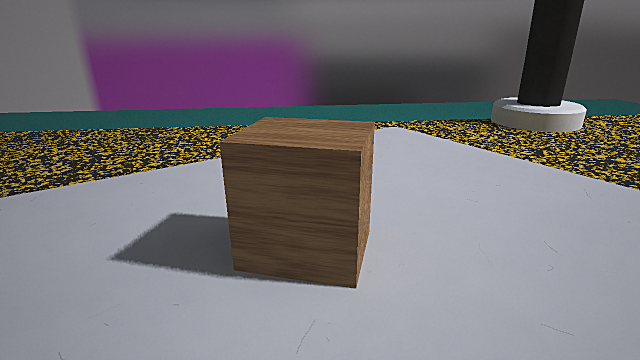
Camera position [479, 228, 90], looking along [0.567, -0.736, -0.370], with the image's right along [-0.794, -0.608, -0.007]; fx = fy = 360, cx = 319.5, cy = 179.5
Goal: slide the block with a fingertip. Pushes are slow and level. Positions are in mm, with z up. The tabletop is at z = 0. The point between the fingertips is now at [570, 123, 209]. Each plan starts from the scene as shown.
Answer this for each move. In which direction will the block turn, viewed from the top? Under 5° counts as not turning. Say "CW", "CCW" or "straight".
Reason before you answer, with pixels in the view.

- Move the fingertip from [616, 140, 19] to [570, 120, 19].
Center of mass: [306, 194]
Path: [204, 201] to [306, 212]
The line of the push goes through the center of mass.
That leaves almost no lever to turn it.
Answer: straight

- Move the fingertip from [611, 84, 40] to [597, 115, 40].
Center of mass: [306, 194]
Path: [288, 135] to [267, 153]
Looking along the push, its line passes 22 mm right of the center of mass.
Pushing on the right turns it counterclockwise.
Answer: CCW

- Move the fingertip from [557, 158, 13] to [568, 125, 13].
Center of mass: [306, 194]
Path: [264, 278] to [301, 230]
The line of the push goes through the center of mass.
That leaves almost no lever to turn it.
Answer: straight

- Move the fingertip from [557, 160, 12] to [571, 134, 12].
Center of mass: [306, 194]
Path: [260, 282] to [282, 238]
Looking along the push, its line passes 8 mm left of the center of mass.
Pushing on the left turns it clockwise.
Answer: CW

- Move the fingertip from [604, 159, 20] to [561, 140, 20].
Center of mass: [306, 194]
Path: [179, 222] to [289, 235]
Looking along the push, its line passes 22 mm right of the center of mass.
Pushing on the right turns it counterclockwise.
Answer: CCW

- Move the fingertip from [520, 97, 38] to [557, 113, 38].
Center of mass: [306, 194]
Path: [443, 180] to [339, 172]
Looking along the push, its line passes 1 mm right of the center of mass.
That leaves almost no lever to turn it.
Answer: straight
